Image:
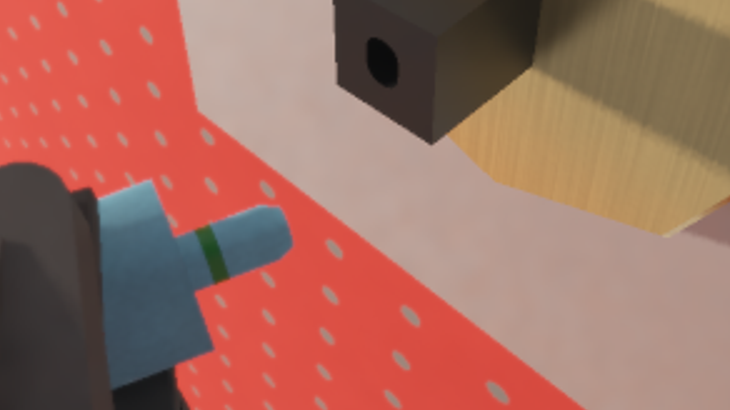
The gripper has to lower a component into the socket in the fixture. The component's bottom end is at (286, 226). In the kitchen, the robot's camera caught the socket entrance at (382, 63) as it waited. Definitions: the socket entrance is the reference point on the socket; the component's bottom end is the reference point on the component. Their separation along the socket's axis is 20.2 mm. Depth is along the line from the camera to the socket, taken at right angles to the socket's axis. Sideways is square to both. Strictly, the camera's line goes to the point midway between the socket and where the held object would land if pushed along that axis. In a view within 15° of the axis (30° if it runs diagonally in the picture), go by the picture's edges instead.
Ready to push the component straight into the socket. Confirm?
Not yet. Swing the component's back end 16° down in the image and 15° towards the camera, pivoting on its tip. Twist it 8° clockwise, as seen from its back end. Shift the component 6 mm up in the image and 5 mm away from the camera. Then slide it straight in.

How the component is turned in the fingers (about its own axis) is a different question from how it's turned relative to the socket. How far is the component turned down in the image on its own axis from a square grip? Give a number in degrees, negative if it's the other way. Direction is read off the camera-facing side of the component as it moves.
0

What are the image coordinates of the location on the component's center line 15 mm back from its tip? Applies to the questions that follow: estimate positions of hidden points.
(119, 289)

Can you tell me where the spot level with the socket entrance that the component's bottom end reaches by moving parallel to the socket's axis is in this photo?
(450, 98)

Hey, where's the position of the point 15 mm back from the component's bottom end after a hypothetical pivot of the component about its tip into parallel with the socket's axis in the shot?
(147, 334)

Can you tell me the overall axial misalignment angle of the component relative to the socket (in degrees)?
22°
